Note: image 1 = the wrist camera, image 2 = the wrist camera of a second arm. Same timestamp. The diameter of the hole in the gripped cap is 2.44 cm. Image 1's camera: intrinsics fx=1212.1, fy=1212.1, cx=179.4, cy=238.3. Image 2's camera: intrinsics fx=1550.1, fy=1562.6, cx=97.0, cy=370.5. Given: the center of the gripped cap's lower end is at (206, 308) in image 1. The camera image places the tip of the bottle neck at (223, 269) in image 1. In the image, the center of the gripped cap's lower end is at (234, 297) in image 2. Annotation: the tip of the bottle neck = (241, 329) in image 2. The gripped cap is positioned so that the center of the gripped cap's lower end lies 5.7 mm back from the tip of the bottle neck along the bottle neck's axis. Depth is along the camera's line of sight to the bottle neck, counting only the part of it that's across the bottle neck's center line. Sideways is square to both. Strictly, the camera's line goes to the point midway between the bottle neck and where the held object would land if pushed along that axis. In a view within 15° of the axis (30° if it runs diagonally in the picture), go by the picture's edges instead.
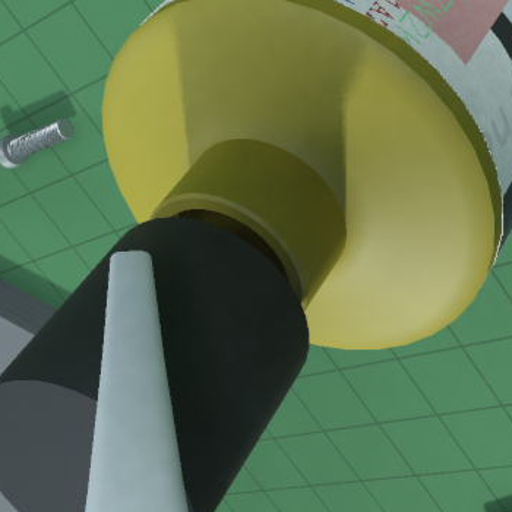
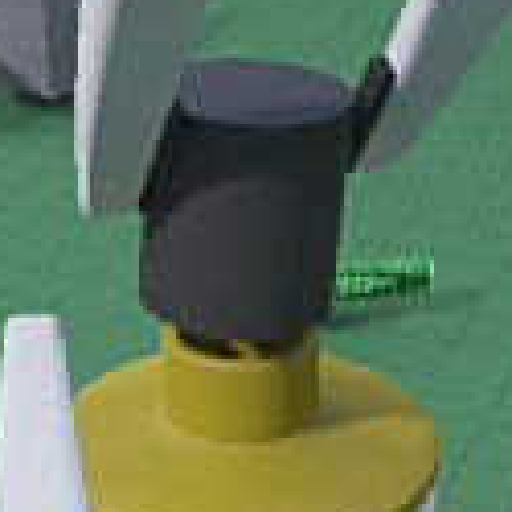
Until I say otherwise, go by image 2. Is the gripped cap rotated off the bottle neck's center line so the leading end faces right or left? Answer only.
left
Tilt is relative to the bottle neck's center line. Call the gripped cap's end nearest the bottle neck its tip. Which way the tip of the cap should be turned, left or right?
It should be turned to the right.
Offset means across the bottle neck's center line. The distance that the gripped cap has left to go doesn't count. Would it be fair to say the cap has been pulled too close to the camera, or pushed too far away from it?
pulled
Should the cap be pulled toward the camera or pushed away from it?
pushed
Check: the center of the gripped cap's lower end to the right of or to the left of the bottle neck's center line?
left
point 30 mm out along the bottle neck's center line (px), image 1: (94, 440)
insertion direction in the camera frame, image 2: [0.05, 0.88, 0.47]
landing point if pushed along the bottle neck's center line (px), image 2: (234, 333)
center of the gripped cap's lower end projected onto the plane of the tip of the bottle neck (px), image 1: (228, 279)
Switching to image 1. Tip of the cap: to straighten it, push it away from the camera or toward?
Toward
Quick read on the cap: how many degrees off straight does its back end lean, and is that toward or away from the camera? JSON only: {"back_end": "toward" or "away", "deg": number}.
{"back_end": "toward", "deg": 4}
